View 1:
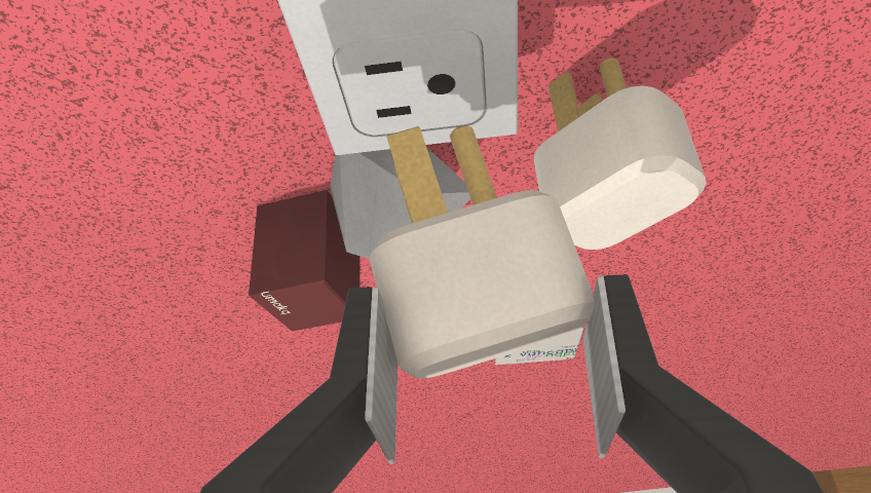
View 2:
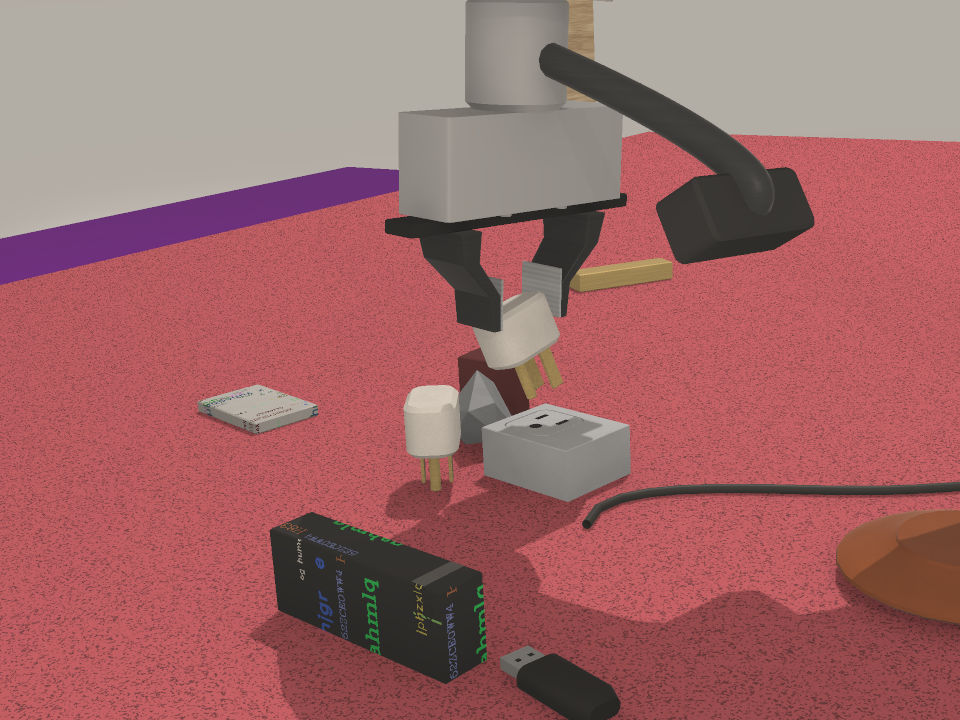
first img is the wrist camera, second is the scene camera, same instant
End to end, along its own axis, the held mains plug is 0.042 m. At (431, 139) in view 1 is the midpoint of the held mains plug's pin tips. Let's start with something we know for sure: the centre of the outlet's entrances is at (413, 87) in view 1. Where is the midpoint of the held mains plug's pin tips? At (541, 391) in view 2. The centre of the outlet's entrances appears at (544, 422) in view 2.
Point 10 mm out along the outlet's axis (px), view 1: (415, 124)
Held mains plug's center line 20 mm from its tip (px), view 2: (524, 351)
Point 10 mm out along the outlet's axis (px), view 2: (543, 401)
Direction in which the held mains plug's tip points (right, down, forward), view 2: [0.37, 0.90, 0.23]
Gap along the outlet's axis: 15.8 mm
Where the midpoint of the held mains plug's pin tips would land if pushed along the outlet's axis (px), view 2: (542, 425)
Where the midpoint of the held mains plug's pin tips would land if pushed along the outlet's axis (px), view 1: (427, 80)
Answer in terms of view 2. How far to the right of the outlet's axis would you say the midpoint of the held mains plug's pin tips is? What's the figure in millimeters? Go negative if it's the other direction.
-0.9
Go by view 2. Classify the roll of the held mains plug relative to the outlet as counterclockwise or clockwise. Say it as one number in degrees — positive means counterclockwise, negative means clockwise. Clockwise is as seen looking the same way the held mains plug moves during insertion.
-1
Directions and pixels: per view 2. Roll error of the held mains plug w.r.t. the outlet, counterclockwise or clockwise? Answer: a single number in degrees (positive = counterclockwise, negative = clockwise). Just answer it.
-1
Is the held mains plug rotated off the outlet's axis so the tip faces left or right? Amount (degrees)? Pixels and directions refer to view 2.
19 deg right
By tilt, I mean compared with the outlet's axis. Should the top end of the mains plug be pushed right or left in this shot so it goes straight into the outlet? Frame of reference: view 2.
Right.
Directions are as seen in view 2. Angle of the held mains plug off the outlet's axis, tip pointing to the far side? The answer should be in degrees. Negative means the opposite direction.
-1
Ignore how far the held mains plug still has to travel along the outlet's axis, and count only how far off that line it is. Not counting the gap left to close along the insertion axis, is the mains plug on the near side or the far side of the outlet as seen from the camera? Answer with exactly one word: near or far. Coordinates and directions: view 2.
near
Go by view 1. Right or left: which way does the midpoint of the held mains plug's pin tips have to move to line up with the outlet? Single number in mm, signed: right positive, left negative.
-2.9
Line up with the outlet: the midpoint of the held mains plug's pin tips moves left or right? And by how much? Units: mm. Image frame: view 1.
2.9 mm left
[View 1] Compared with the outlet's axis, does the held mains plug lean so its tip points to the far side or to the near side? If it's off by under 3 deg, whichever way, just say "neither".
Near side
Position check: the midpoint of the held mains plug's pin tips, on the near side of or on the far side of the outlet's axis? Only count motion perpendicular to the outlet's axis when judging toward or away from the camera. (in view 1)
Near side
